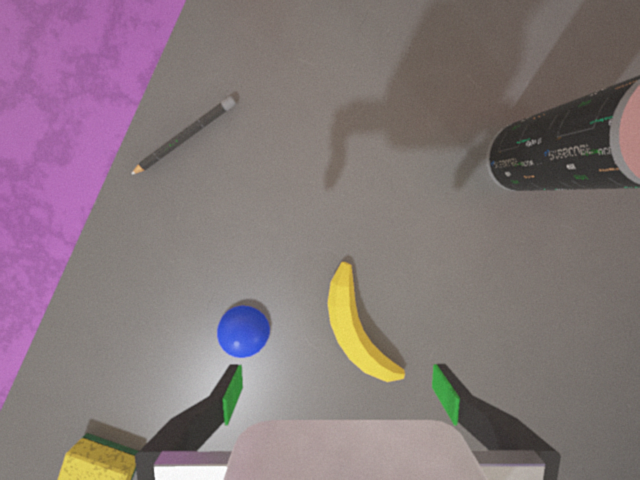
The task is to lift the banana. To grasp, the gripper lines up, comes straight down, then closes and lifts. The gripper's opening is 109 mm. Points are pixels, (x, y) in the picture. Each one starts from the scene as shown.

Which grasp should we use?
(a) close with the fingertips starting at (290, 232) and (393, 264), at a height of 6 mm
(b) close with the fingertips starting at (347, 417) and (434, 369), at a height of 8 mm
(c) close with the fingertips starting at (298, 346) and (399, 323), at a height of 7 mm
(c)

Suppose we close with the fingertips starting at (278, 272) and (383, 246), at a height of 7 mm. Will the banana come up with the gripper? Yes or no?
No

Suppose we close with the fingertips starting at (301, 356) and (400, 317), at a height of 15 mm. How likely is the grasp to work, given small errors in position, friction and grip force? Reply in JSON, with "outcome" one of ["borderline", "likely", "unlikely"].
{"outcome": "borderline"}
